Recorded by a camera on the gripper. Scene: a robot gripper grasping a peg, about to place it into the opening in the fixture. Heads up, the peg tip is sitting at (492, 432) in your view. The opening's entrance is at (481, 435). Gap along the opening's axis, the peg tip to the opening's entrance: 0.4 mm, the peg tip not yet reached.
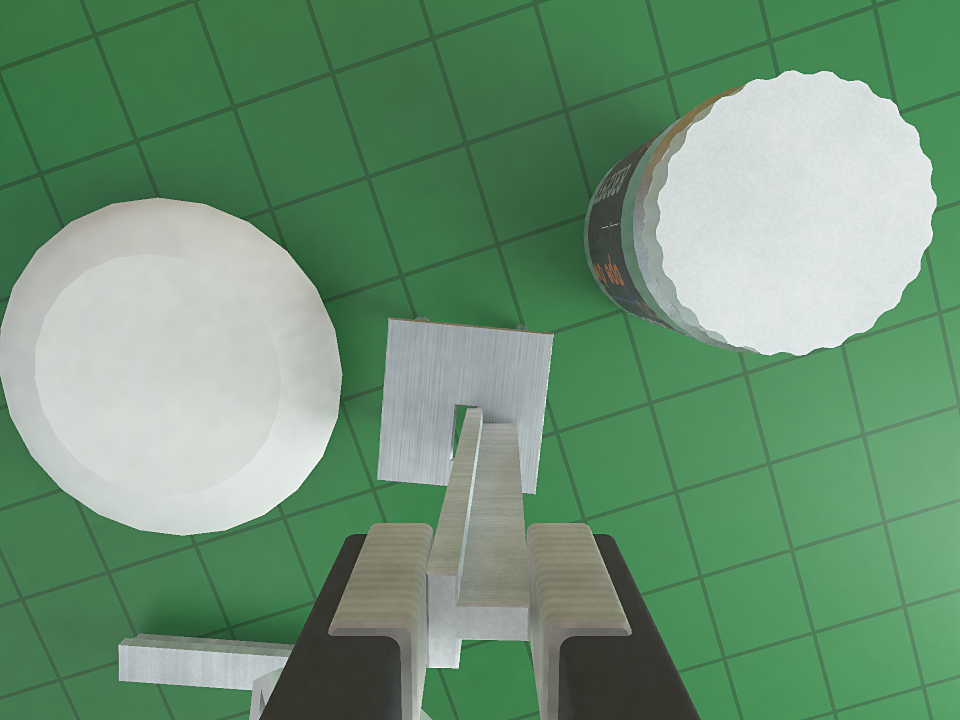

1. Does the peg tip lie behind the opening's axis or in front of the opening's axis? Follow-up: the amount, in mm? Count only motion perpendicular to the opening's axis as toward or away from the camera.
in front, 0.8 mm
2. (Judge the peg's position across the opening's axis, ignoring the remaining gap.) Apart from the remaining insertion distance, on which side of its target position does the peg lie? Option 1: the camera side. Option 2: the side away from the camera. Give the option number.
1
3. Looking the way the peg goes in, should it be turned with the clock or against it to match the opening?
With it
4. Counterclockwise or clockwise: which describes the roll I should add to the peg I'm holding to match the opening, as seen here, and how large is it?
Clockwise, 5°.
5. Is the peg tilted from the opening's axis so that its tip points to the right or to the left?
right
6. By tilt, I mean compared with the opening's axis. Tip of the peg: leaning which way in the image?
Right
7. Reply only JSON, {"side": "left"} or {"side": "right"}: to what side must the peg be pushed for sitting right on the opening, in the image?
{"side": "left"}
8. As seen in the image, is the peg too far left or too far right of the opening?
Too far right
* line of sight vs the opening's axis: 16 degrees
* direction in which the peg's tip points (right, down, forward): [0.04, -0.15, 0.99]
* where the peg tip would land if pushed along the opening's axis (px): (492, 432)
